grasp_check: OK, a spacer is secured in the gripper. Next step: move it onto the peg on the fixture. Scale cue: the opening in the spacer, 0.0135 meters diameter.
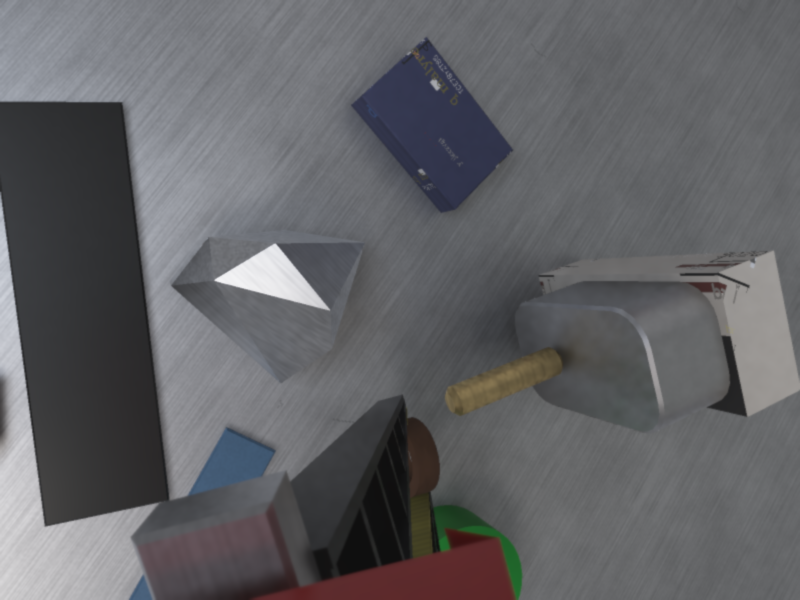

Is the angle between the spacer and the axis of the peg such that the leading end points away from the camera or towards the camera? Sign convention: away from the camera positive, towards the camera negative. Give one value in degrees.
10
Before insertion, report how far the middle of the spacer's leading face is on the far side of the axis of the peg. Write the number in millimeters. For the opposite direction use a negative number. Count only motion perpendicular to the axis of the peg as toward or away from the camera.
9.5
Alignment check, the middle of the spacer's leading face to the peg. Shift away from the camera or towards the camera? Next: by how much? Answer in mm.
9.5 mm towards
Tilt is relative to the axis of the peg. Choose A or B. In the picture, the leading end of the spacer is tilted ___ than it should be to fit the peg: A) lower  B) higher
A
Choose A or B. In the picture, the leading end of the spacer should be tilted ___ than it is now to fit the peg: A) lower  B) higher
B
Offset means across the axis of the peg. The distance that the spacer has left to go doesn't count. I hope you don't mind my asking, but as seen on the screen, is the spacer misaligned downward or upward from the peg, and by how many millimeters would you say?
Downward, 9.2 mm
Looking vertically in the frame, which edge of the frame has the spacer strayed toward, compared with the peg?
The bottom edge
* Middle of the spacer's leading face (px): [420, 453]
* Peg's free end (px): [450, 403]
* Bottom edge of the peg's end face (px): [454, 412]
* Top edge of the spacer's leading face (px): [409, 417]
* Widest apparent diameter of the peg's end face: 20 px
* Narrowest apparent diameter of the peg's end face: 7 px
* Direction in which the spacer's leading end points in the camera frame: [0.87, -0.13, 0.47]
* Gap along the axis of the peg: 9.9 mm
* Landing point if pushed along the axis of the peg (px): [452, 440]
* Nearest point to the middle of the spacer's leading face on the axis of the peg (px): [416, 416]
